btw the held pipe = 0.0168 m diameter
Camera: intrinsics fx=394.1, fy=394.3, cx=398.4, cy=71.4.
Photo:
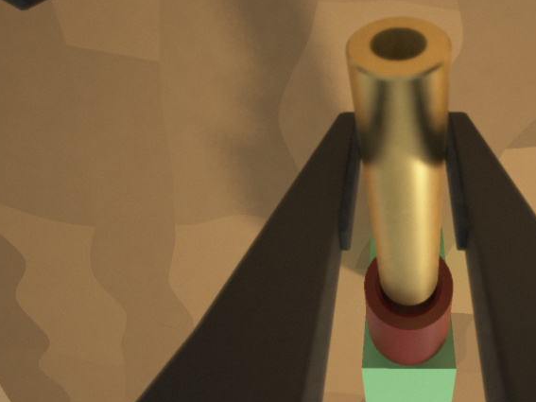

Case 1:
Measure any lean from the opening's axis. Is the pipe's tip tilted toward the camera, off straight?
No.
